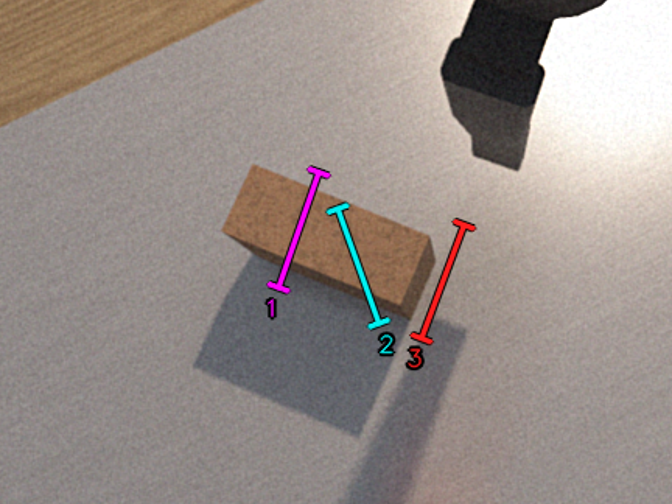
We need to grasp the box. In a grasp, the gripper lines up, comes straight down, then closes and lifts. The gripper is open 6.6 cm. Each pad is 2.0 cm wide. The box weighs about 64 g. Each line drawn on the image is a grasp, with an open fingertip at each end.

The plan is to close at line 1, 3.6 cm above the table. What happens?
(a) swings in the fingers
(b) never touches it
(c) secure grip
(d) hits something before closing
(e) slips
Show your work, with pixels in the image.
Open fingertips: [278, 287] and [318, 172]
Way in: clear.
The fingers overlap it by 3.7 cm from their tips.
Width at the pads: 3.8 cm
Once gripped, the pads press on it head-on.
Weight: about 64 g
Center of mass: [337, 247], 2.3 cm horizontally from the middle of where it's gripped
The pads can hold that.
Answer: c
